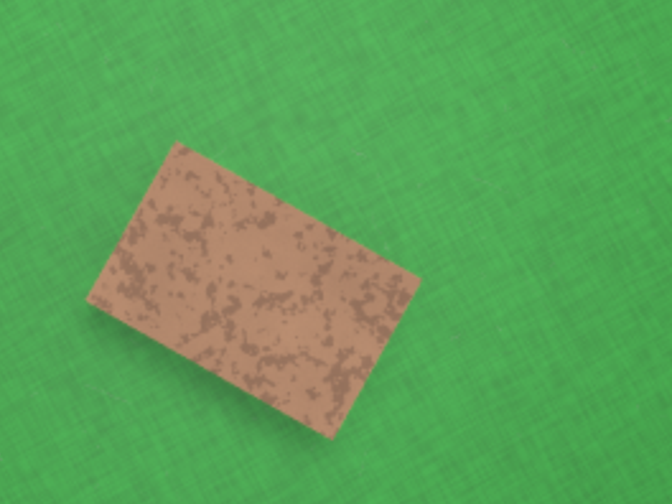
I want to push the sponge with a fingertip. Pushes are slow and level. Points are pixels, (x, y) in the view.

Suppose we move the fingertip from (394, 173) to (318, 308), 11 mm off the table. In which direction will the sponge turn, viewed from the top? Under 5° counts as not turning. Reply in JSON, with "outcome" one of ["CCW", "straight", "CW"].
{"outcome": "CW"}
